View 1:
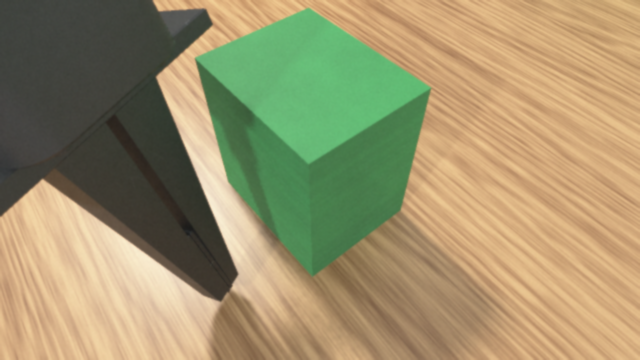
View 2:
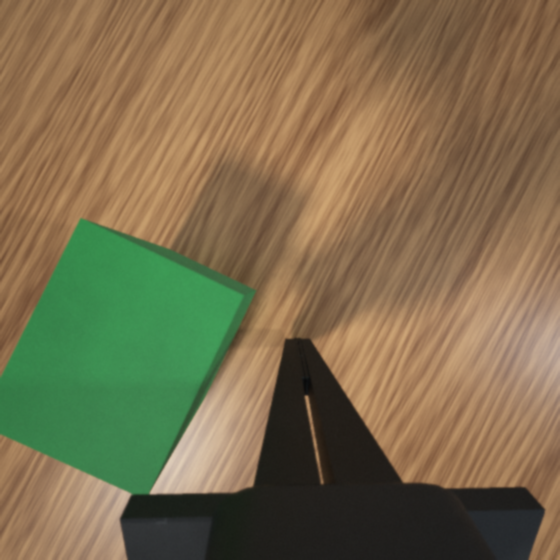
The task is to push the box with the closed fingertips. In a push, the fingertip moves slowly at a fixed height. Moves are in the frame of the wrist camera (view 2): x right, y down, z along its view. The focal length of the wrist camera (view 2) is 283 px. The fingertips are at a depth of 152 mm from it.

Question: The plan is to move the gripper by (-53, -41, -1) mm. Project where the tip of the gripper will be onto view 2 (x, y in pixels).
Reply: (198, 269)

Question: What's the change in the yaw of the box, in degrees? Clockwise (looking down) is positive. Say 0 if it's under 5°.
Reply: -29

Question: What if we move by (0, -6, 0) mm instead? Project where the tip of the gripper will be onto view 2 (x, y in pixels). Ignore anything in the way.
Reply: (297, 333)

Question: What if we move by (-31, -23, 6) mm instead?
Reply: (240, 301)
